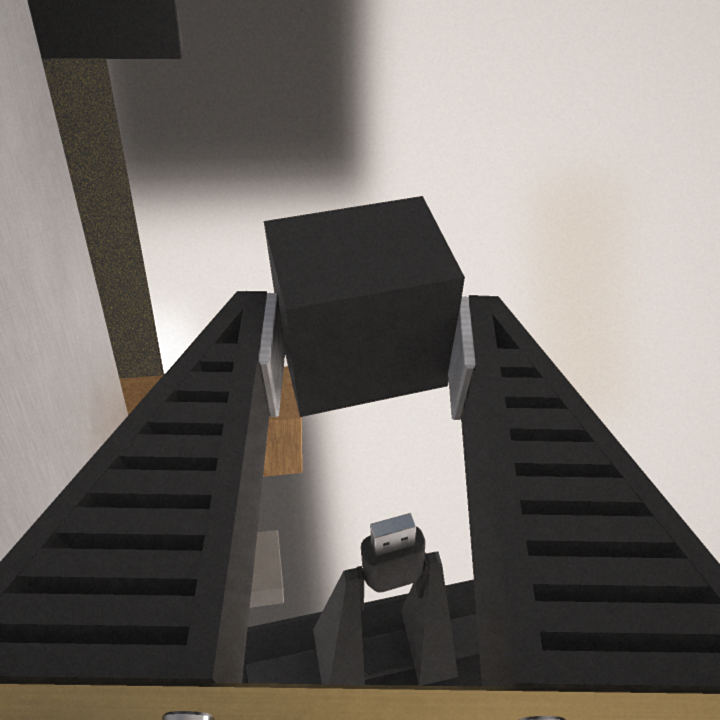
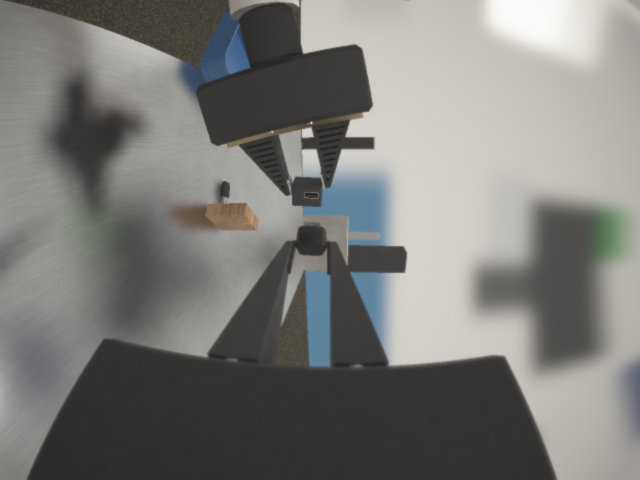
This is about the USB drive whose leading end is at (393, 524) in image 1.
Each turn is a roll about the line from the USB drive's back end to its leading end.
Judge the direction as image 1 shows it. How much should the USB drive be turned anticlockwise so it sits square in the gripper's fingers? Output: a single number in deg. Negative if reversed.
-4
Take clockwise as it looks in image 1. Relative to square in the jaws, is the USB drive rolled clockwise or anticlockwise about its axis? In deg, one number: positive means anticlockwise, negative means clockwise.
+4
